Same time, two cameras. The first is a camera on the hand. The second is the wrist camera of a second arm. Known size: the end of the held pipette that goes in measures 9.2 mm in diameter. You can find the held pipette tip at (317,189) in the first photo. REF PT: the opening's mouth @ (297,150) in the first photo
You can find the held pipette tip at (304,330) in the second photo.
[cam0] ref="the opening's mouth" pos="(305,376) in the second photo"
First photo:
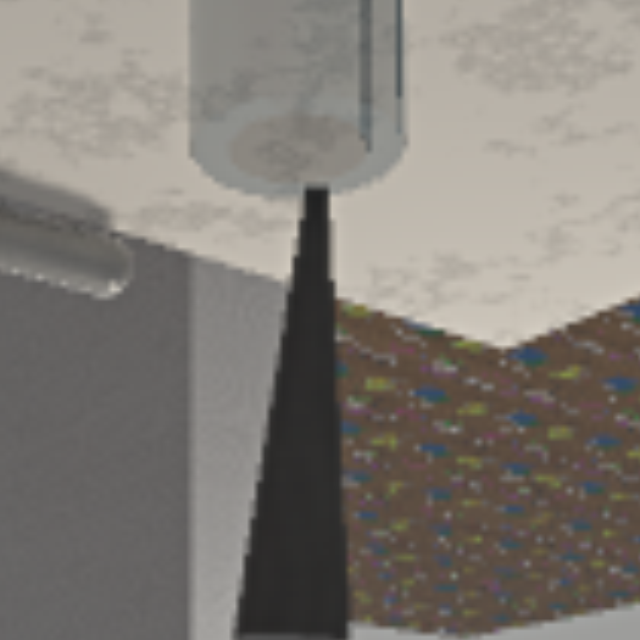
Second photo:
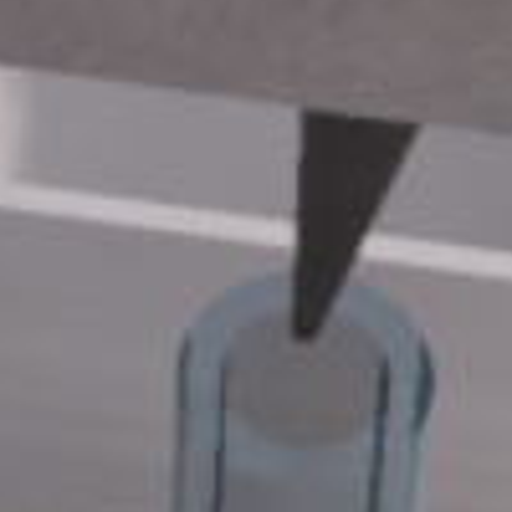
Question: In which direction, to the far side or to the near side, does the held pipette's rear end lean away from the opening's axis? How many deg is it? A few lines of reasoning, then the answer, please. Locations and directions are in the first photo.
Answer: If it were straight, the held pipette would be seen about 64° from end-on
It's seen about 69° from end-on
Its rear end leans 69 - 64 = 5° to the far side, so its tip points to the near side
So: far side, 5°
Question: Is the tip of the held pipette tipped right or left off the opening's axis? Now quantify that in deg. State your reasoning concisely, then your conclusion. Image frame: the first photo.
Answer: Tip at (317,189)
30 mm back along its center line: (295,583)
If it were straight, that would be at (319,578)
The difference has a component of 24.5 px left
At about 13.17 px/mm, that's 24.5 / 13.17 = 1.9 mm
Its rear end leans asin(1.9 / 30) = 4° that way, so its tip points right
So: right, 4°
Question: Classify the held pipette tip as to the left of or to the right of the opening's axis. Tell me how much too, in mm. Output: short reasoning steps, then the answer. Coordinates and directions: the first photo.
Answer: Tip at (317,189), opening at (297,150)
Gap along the axis ≈ 3.0 mm
Pushed straight in, it lands at (316,150)
Its miss has a component of 18.9 px right
Scale that way ≈ 13.11 px/mm
Offset = 18.9 / 13.11 = 1.4 mm
So: right, 1.4 mm
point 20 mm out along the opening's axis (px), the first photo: (299,407)
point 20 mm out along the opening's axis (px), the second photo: (318,193)
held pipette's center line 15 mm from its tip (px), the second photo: (337,202)
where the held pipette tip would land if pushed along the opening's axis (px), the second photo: (302,357)
